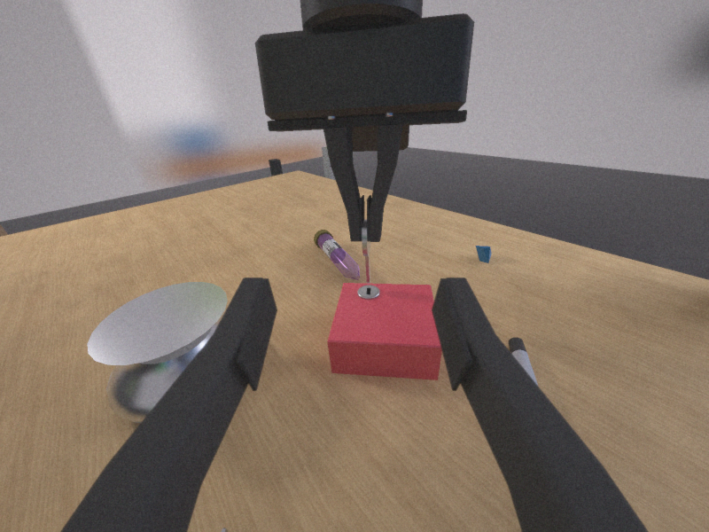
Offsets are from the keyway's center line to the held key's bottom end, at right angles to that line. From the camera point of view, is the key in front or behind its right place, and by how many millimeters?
Behind, 3.7 mm
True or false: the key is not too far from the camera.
False
